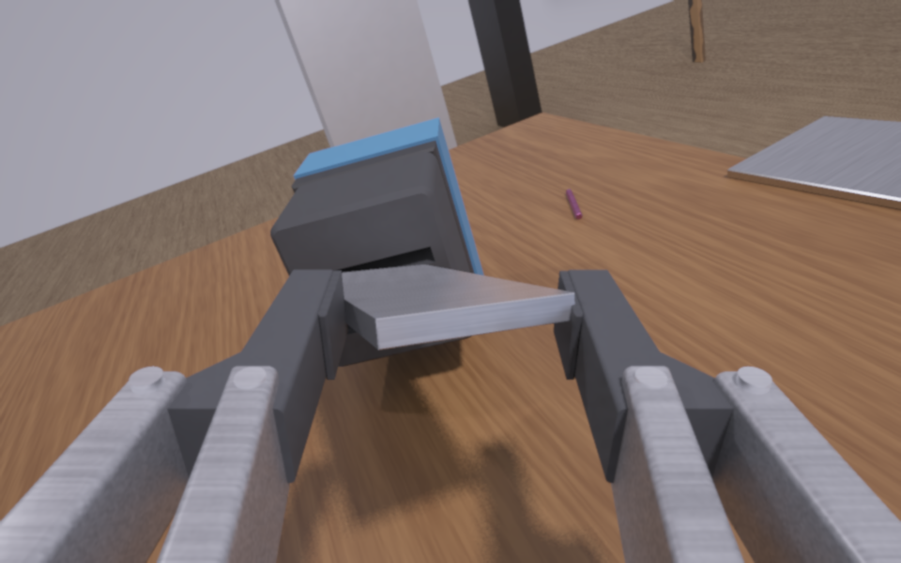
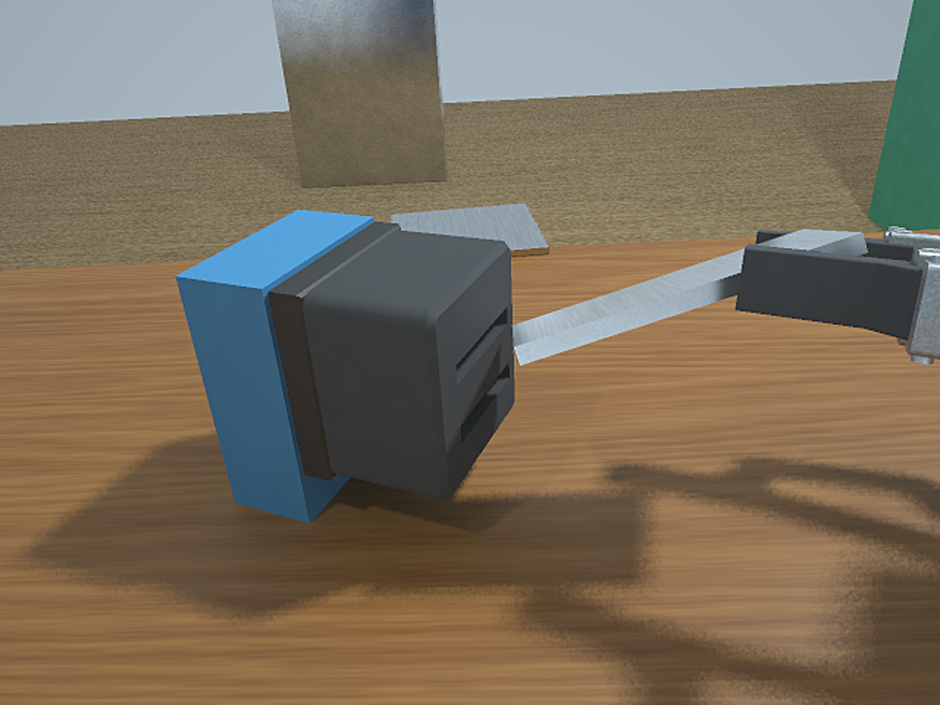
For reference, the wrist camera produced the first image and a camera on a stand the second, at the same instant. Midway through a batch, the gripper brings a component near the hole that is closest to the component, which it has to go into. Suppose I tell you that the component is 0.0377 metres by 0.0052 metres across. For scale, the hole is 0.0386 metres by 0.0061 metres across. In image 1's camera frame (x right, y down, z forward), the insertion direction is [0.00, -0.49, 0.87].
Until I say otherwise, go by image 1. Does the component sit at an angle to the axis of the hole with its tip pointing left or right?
Left
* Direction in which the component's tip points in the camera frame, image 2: [-0.94, 0.31, 0.10]
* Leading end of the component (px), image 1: (368, 278)
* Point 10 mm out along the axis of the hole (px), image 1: (374, 282)
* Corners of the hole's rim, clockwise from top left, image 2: (507, 306), (507, 323), (457, 385), (455, 365)
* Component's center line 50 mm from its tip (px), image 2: (686, 287)
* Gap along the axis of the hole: 10.2 mm
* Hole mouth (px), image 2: (483, 343)
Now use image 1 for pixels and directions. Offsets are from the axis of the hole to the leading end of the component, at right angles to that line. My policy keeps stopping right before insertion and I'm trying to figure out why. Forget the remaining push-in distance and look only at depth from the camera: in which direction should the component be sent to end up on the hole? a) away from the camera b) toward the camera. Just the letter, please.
a
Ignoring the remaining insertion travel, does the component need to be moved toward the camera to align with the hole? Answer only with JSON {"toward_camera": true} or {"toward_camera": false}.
{"toward_camera": false}
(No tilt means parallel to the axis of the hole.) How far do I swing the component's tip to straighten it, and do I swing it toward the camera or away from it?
28°, toward the camera
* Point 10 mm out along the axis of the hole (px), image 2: (516, 348)
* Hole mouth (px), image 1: (377, 267)
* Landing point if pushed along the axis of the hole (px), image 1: (372, 263)
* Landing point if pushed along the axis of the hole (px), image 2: (481, 339)
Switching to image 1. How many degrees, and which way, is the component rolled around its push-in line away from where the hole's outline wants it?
15° clockwise.
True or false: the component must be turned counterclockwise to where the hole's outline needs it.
True
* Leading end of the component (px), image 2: (515, 344)
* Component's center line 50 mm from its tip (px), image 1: (414, 294)
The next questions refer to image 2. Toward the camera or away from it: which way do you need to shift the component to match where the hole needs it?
Away
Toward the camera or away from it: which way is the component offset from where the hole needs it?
Toward
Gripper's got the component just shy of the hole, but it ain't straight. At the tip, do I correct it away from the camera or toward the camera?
Away
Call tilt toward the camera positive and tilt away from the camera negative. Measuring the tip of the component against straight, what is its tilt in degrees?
+16°
